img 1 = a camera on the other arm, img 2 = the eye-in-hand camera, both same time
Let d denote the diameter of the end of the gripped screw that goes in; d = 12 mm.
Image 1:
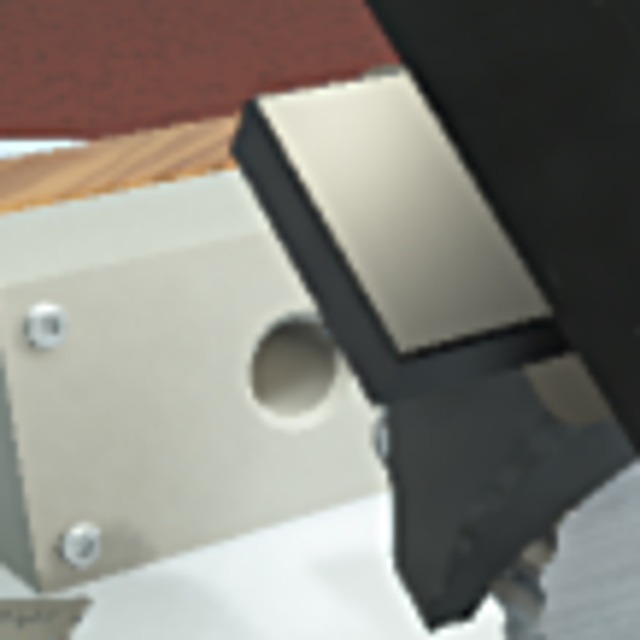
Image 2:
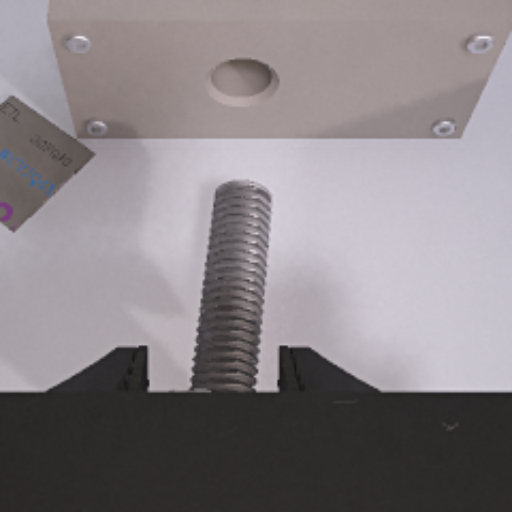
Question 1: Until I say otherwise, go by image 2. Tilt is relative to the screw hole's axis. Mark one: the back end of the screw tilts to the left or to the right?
left
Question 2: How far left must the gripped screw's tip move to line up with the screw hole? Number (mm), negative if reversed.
0
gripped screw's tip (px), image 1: (415, 430)
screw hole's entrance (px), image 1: (300, 370)
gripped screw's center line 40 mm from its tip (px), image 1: (589, 535)
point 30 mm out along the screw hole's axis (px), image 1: (426, 427)
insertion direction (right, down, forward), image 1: [-0.58, -0.26, 0.77]
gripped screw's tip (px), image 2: (243, 194)
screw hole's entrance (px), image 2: (241, 83)
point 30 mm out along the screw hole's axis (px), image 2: (244, 203)
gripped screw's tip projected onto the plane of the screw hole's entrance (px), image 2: (241, 86)
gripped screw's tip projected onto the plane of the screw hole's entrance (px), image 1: (300, 377)
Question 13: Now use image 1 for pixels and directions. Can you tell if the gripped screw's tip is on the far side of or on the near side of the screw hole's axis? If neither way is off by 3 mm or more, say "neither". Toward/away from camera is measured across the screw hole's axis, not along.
neither
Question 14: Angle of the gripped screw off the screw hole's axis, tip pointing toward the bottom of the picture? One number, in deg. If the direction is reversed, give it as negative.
-3
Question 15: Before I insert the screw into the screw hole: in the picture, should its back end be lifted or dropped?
Lifted
